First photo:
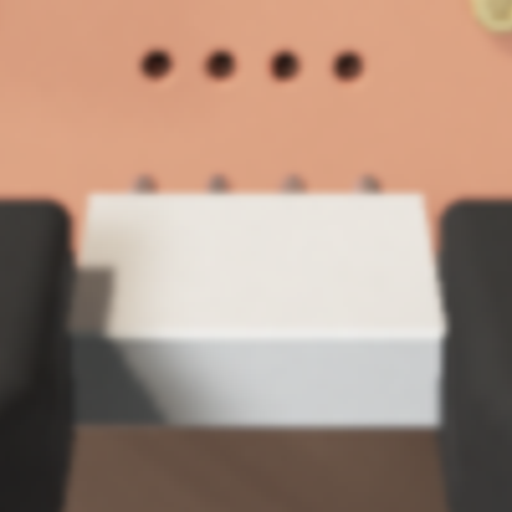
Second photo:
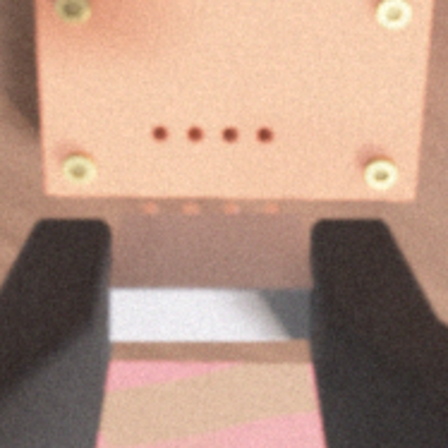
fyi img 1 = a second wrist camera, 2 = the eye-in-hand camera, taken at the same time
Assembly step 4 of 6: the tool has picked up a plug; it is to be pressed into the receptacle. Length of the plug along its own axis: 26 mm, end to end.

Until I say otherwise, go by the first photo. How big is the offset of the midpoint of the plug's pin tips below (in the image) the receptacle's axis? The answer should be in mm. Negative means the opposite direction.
+3.4
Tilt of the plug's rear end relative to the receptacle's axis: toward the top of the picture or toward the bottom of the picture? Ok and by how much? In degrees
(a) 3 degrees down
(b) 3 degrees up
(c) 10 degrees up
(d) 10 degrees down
d
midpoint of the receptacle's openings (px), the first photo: (253, 67)
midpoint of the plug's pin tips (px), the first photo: (255, 187)
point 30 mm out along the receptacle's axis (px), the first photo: (256, 160)
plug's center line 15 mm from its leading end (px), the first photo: (255, 291)
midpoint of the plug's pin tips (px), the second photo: (210, 210)
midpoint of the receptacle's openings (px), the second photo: (211, 134)
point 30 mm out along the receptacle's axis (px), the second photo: (210, 262)
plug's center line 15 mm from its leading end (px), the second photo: (210, 266)
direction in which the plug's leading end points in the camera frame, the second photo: [0.00, -0.22, 0.97]
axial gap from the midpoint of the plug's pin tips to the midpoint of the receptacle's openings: 24.0 mm
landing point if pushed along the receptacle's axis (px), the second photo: (211, 114)
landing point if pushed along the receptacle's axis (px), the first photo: (253, 110)
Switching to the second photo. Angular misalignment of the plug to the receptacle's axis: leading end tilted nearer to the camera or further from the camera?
further
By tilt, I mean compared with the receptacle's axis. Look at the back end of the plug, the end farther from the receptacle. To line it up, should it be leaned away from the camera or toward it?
Away
